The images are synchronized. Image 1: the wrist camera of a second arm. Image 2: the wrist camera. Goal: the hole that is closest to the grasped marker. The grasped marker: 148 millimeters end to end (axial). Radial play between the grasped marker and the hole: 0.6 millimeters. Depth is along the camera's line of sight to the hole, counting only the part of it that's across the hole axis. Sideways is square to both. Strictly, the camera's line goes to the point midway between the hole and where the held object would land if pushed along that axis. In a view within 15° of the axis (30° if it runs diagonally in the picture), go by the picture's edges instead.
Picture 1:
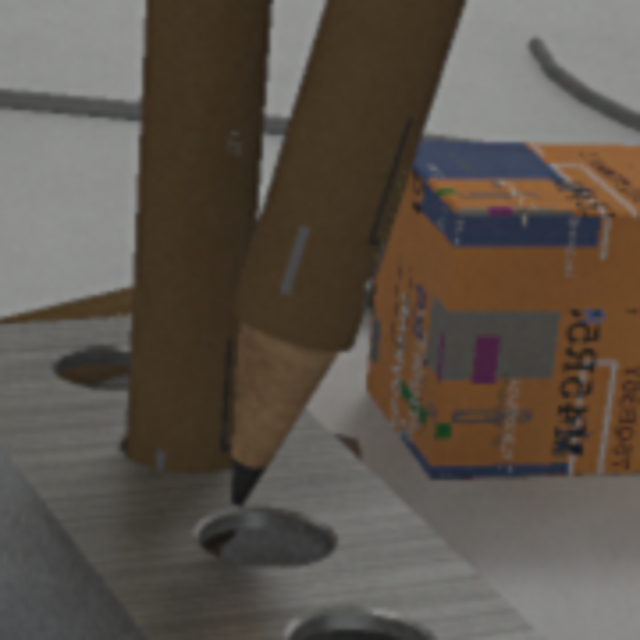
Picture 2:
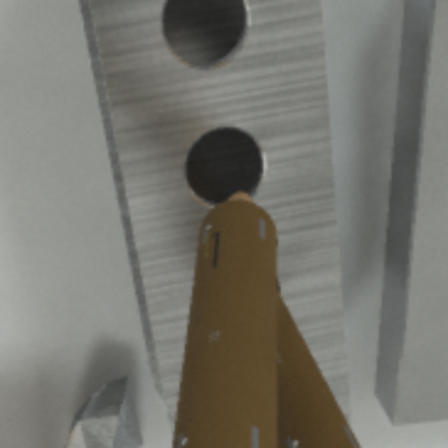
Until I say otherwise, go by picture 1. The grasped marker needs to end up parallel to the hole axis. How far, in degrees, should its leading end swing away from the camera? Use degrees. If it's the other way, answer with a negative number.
3.8

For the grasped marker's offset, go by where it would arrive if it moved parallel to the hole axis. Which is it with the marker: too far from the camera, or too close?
Too far from the camera, 3 mm.

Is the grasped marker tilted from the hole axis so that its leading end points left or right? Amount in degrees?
12.7° left

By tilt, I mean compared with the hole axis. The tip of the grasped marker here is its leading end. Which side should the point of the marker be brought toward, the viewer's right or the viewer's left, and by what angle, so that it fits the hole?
The viewer's right, 12.7°
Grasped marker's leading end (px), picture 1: (237, 503)
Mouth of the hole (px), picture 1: (266, 536)
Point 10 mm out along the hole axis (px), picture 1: (272, 449)
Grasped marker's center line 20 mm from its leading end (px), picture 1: (292, 329)
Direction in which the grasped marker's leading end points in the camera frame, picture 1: [-0.33, 0.89, 0.33]
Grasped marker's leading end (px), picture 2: (241, 192)
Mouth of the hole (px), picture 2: (225, 169)
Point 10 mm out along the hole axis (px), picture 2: (236, 189)
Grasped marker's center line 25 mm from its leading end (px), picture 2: (237, 249)
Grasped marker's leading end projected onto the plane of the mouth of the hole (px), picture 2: (238, 187)
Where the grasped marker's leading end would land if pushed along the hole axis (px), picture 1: (235, 524)

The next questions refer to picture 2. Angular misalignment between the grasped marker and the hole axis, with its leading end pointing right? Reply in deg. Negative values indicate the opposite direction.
11.7
